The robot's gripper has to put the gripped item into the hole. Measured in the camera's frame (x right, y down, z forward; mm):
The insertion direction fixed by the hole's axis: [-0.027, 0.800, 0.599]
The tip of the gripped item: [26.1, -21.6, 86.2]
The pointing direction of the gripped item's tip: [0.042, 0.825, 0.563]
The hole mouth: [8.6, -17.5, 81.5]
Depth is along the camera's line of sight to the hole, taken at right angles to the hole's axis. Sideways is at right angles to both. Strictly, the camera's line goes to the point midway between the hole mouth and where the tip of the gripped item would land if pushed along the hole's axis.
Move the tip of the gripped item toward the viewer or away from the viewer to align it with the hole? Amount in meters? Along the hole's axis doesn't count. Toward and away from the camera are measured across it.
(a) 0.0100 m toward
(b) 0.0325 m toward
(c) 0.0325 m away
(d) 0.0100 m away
a
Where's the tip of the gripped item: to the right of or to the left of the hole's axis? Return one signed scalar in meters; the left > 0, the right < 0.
-0.0156
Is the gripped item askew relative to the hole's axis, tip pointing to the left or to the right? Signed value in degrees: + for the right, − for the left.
+4
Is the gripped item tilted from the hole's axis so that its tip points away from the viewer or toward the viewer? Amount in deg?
toward, 2 degrees
